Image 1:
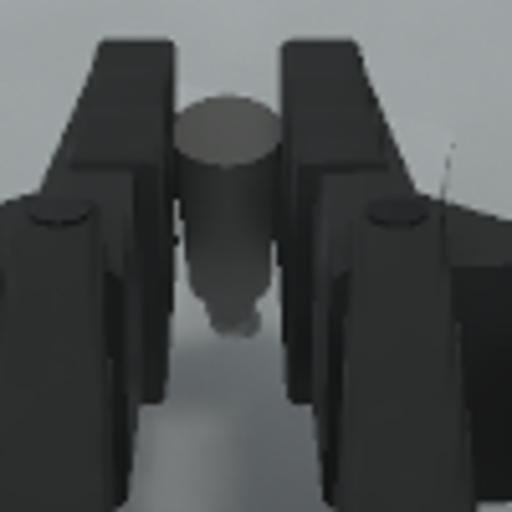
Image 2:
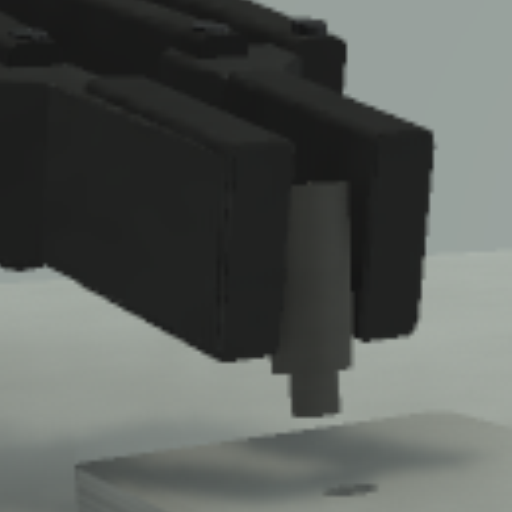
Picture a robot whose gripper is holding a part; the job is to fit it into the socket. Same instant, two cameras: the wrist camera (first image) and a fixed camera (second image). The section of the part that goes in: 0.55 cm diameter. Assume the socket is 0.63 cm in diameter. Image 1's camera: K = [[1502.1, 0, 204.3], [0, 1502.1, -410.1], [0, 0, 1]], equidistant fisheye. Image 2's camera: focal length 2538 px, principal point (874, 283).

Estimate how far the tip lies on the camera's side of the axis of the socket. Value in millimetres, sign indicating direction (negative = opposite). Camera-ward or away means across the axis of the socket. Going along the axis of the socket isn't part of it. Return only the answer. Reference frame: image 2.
-6
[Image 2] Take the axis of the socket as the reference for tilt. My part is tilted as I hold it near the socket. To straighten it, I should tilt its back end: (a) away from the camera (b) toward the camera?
b
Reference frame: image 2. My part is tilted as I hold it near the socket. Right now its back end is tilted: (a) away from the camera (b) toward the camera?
a
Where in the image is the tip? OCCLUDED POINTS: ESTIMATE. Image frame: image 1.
(230, 310)
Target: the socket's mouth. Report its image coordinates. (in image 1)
(235, 321)
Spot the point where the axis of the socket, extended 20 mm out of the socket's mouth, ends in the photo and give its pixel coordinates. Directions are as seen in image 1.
(240, 192)
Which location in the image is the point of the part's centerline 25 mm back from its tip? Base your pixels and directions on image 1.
(227, 140)
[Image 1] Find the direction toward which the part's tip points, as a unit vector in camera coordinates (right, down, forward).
[0.02, 0.95, 0.32]
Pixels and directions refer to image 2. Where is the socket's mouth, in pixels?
(350, 490)
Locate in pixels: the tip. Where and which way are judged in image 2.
(316, 414)
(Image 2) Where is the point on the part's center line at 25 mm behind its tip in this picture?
(299, 198)
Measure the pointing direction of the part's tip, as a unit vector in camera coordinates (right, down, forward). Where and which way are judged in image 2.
[0.07, 1.00, 0.06]
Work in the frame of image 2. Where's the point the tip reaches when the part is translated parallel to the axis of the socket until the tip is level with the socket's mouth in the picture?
(322, 484)
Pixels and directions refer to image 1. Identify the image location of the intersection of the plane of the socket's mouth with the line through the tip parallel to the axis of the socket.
(228, 360)
